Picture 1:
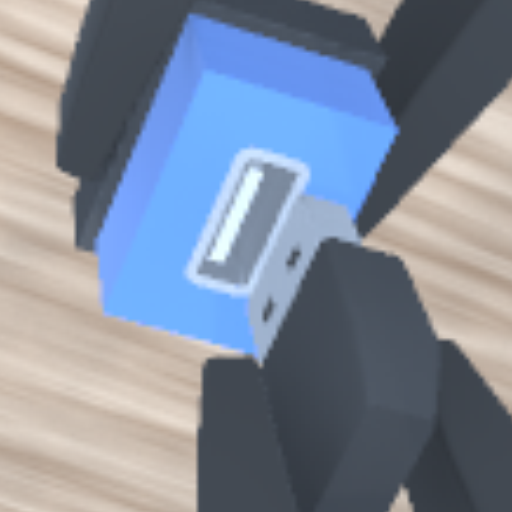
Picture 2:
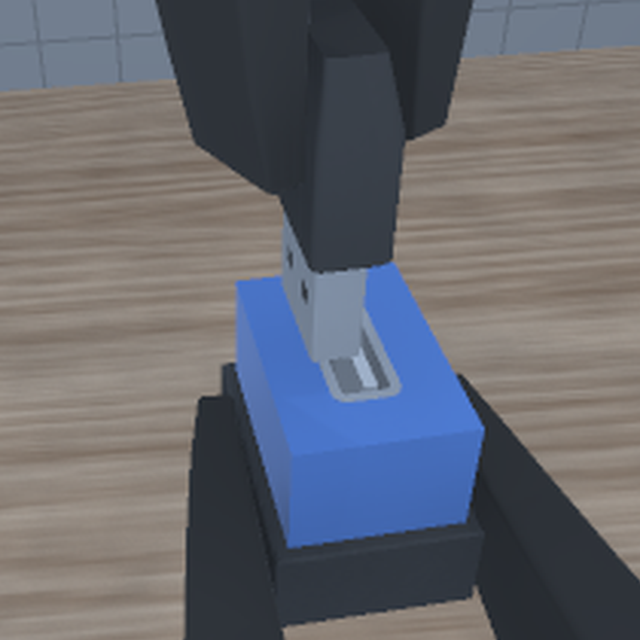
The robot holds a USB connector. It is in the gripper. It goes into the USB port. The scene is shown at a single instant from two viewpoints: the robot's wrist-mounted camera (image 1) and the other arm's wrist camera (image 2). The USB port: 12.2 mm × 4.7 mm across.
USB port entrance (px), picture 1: (246, 223)
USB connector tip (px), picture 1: (295, 256)
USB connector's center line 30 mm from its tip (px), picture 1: (366, 480)
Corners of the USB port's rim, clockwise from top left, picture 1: (248, 156), (299, 172), (245, 287), (196, 273)
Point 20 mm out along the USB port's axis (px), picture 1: (282, 351)
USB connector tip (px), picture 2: (318, 318)
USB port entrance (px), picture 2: (348, 348)
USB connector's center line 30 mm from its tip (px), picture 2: (335, 24)
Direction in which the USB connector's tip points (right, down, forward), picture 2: [0.05, 0.80, 0.59]
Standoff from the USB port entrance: 5.0 mm
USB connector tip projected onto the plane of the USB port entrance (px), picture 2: (316, 357)
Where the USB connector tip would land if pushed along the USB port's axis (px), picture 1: (285, 228)
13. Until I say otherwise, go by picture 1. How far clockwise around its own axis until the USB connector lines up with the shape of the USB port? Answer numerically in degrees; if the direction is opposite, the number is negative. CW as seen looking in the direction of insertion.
0
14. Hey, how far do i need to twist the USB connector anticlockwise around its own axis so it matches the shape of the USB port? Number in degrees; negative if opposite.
0
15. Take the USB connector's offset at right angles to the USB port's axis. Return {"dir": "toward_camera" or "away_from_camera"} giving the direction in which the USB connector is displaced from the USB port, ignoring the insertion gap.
{"dir": "away_from_camera"}
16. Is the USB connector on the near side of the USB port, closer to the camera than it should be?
No
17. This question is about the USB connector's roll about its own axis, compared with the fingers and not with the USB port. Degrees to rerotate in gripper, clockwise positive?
-22°
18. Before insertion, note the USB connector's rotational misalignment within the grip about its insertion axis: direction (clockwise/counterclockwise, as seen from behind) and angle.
Clockwise, 22°
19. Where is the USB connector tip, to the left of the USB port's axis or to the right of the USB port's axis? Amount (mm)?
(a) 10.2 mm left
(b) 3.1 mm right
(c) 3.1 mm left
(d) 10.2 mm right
b
